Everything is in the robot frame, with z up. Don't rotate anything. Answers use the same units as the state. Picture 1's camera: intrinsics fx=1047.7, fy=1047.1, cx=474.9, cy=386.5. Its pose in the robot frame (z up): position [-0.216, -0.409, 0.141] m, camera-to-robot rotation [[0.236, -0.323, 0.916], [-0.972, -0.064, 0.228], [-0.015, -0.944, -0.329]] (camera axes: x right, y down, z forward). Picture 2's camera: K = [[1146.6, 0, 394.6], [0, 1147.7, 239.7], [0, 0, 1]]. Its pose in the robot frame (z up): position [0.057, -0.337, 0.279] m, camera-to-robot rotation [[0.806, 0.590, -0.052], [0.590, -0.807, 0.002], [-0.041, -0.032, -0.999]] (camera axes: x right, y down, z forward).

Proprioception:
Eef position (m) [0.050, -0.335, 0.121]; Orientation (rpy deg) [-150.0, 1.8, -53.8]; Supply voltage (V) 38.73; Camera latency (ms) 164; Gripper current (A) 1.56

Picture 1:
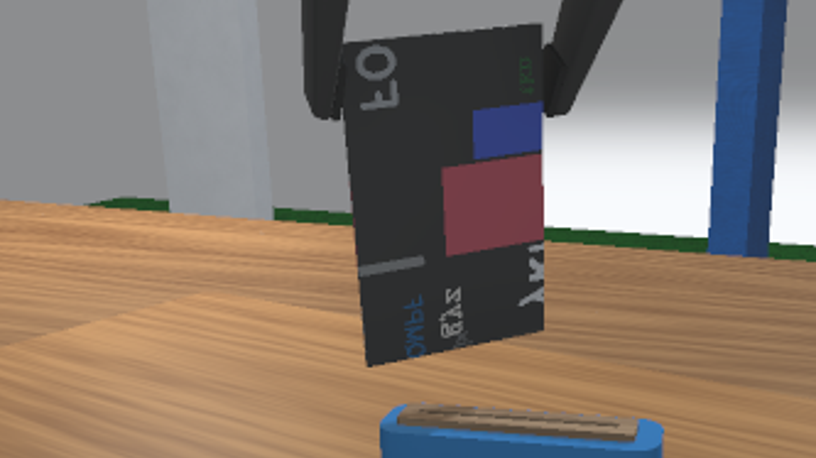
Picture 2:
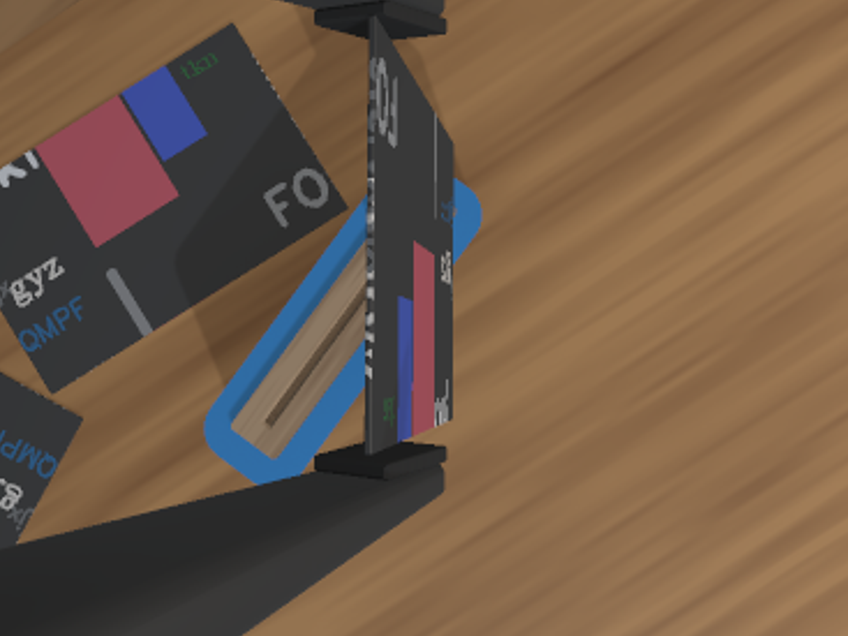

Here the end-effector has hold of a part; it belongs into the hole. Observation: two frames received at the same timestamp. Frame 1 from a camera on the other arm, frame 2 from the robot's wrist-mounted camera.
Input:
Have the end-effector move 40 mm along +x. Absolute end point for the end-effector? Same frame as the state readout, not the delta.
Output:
[0.090, -0.335, 0.121]
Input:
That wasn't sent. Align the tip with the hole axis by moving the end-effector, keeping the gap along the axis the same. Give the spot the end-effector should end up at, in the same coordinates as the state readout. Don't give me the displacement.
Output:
[0.037, -0.355, 0.121]
